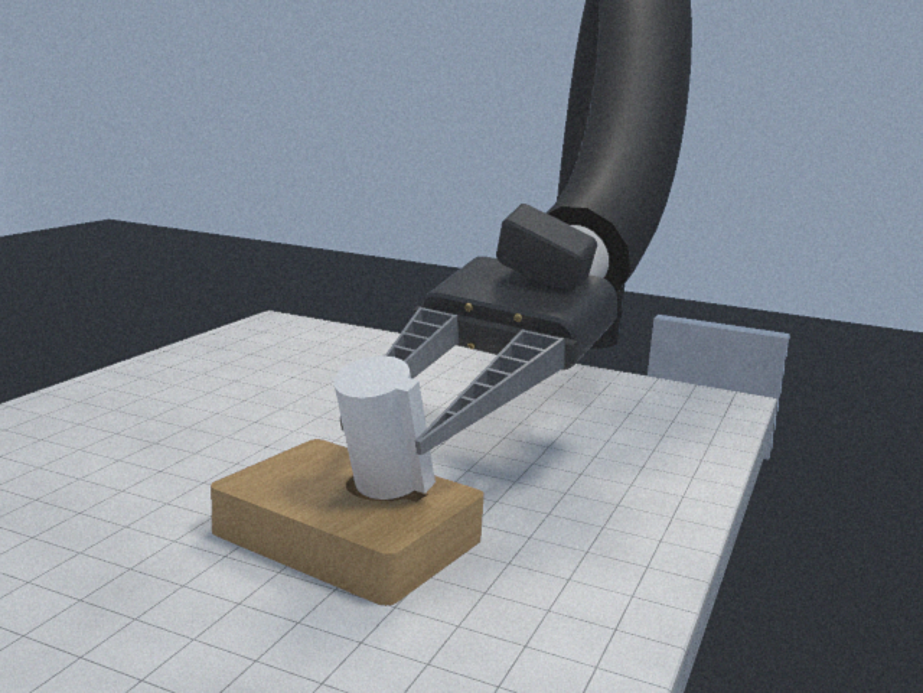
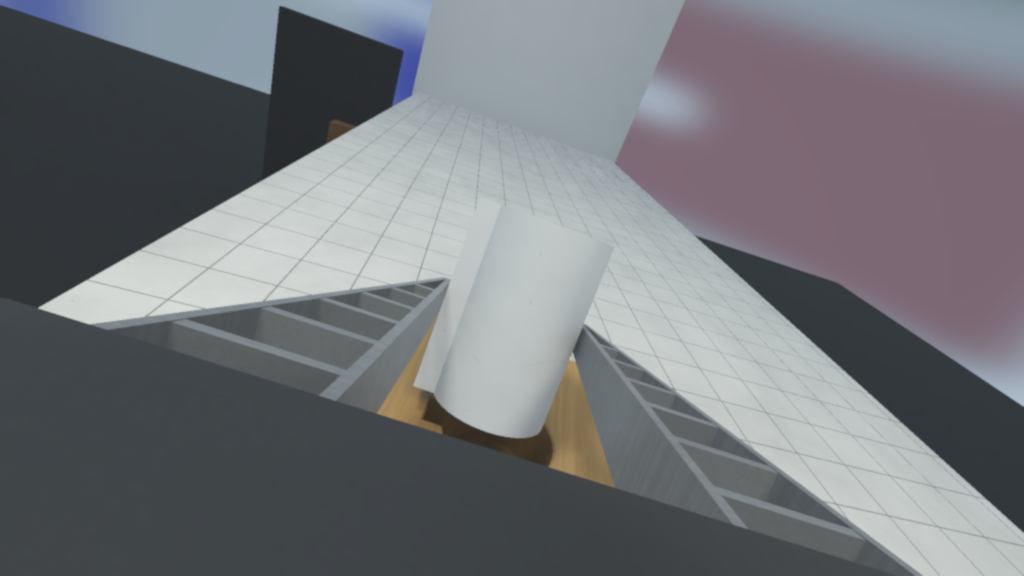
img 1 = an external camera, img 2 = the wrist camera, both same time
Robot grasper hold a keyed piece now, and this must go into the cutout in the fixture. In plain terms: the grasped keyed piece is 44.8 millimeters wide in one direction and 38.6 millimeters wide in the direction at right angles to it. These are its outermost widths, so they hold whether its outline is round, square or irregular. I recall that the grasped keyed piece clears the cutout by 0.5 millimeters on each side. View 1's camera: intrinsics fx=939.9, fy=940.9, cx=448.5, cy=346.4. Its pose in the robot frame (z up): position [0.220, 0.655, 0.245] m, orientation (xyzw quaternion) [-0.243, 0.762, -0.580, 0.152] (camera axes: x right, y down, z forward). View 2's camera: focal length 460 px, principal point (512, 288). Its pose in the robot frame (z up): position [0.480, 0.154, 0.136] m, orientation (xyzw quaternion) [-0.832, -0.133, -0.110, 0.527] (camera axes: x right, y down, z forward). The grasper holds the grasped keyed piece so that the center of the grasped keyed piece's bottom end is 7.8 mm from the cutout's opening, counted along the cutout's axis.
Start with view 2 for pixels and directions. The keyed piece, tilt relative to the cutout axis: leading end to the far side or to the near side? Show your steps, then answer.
If it were straight, the keyed piece would be seen about 51° from end-on
It's seen about 68° from end-on
Its upper end leans 68 - 51 = 17° to the far side, so its leading end points to the near side
So: Near side
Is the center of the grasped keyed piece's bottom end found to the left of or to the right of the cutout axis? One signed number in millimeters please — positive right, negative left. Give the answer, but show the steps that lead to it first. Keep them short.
Leading end at (488, 405), cutout at (499, 432)
Gap along the axis ≈ 7.8 mm
Pushed straight in, it lands at (481, 422)
Its miss has a component of 20.0 px left
Scale that way ≈ 2.94 px/mm
Offset = 20.0 / 2.94 = 6.8 mm
So: -6.8
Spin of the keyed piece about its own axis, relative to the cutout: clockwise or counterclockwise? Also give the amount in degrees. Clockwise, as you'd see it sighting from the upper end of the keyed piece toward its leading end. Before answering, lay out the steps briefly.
Across its leading end, its midline runs from (425, 383) to (550, 426)
Matched to the cutout, that would run from (425, 382) to (550, 427)
So it's rolled about 1° counterclockwise
So: Counterclockwise, 1°
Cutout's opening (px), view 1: (382, 484)
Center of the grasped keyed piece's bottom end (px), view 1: (390, 475)
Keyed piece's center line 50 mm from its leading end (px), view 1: (375, 398)
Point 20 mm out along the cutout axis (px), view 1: (383, 450)
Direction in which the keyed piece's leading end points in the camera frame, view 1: [0.12, 0.86, 0.50]
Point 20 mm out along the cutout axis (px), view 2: (518, 387)
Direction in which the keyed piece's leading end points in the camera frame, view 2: [-0.35, 0.93, 0.14]
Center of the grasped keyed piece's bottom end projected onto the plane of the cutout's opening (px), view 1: (390, 489)
